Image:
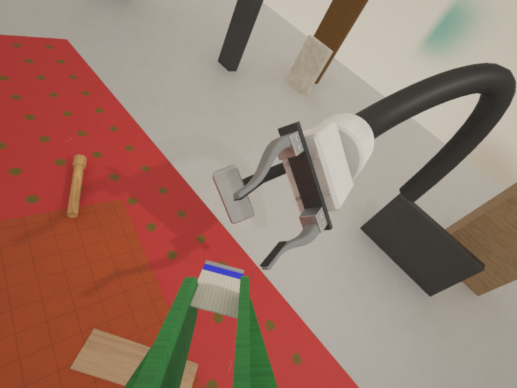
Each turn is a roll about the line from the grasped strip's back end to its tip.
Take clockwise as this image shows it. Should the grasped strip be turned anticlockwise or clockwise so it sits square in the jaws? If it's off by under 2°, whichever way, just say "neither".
anticlockwise
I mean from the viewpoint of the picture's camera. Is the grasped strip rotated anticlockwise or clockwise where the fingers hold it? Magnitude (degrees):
clockwise, 16°
